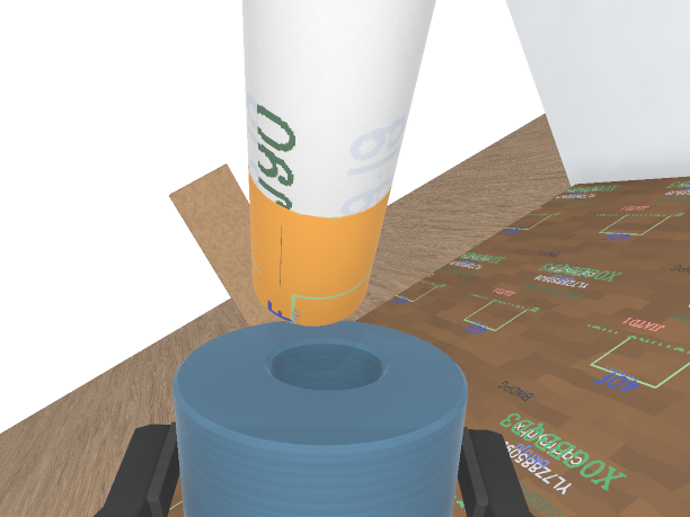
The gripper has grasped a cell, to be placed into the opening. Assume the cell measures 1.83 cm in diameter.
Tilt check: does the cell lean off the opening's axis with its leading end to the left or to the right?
left

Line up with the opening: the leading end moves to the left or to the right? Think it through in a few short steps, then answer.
Leading end at [310, 280], opening at [326, 361]
Gap along the axis ≈ 14.6 mm
Pushed straight in, it lands at [309, 362]
Its miss has a component of 17.6 px to the left
Scale that way ≈ 5.88 px/mm
Offset = 17.6 / 5.88 = 3.0 mm
Final answer: right

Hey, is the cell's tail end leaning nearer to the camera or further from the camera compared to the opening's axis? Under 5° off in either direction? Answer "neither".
nearer

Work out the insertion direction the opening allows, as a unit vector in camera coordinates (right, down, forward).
[-0.03, 0.93, 0.37]

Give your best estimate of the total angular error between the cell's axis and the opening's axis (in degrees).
35°
